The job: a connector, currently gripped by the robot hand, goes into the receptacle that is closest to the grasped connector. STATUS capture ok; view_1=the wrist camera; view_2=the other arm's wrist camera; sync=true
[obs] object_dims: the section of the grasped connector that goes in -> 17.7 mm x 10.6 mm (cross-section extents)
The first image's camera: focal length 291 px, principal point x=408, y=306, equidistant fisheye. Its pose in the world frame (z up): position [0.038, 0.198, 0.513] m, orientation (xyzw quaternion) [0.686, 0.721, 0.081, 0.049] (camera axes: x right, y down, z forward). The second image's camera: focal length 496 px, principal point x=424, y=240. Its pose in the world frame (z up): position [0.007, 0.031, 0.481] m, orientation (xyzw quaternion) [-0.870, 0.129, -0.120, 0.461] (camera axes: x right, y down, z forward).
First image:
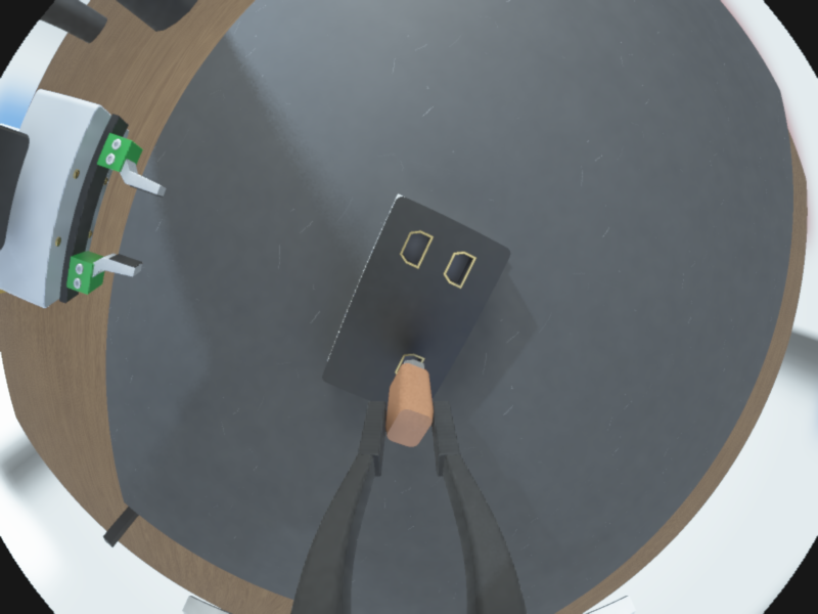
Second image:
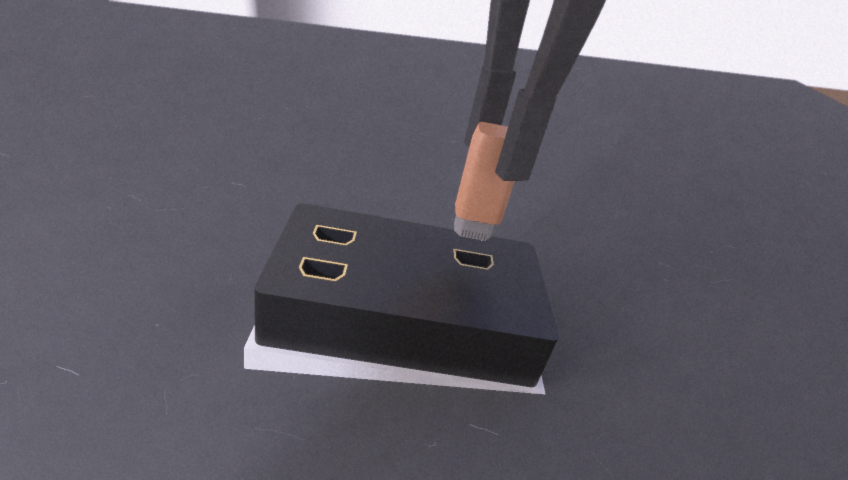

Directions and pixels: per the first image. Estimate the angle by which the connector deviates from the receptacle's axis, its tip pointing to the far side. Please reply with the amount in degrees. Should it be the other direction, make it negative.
0

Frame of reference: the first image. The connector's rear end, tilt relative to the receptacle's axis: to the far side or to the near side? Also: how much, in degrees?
0°

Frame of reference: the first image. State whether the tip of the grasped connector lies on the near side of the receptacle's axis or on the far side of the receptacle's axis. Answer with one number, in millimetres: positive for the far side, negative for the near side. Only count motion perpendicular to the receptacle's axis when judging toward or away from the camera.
-5.3

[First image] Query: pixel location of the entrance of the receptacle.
x=408, y=367

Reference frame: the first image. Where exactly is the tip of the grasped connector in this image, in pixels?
x=409, y=372

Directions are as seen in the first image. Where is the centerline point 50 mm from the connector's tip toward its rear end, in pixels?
x=409, y=426

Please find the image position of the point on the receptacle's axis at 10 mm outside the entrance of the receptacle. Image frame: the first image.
x=408, y=375

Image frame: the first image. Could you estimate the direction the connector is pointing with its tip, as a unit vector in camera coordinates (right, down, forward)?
[0.00, -0.27, 0.96]

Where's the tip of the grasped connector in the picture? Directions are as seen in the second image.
x=472, y=233

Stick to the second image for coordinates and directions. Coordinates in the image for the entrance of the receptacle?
x=473, y=259

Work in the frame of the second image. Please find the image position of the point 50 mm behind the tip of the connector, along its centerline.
x=500, y=135

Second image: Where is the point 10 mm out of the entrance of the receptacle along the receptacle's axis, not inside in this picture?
x=478, y=243

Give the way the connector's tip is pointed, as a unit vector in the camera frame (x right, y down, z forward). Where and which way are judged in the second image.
[-0.18, 0.82, 0.54]

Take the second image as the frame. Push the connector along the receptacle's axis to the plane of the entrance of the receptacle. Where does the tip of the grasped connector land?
x=464, y=260

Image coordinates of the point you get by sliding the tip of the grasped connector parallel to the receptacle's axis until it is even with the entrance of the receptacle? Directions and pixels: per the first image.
x=409, y=360

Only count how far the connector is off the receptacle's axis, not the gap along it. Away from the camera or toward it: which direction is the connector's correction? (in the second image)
Away from the camera.

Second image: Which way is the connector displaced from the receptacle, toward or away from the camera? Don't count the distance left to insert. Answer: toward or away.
toward

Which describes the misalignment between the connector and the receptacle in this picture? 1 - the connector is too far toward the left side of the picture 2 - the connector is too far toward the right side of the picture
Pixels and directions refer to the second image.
1

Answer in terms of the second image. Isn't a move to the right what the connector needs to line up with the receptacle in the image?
Yes
